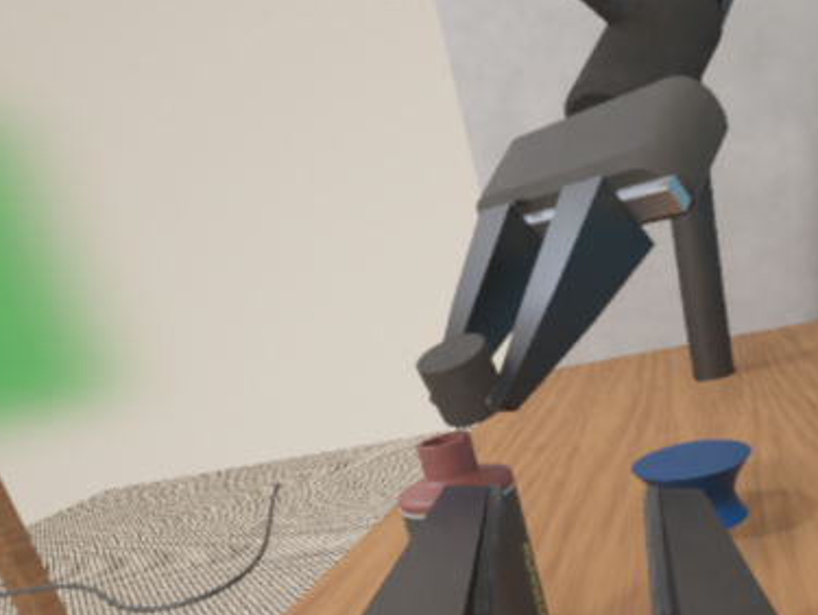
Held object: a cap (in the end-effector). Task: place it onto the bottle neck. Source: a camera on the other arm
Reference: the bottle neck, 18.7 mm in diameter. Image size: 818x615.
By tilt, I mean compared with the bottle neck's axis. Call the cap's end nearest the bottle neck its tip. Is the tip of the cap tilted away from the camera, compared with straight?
Yes

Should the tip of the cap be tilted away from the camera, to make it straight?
No

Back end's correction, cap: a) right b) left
a

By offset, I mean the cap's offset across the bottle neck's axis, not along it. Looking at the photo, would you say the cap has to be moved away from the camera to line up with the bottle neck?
No

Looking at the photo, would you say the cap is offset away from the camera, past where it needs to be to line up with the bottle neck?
Yes

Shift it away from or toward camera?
Toward

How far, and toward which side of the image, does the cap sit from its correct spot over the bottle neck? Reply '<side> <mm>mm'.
right 13.8mm

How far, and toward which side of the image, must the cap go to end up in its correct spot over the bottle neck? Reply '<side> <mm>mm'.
left 13.8mm

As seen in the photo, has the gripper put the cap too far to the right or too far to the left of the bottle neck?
It has put it too far to the right.
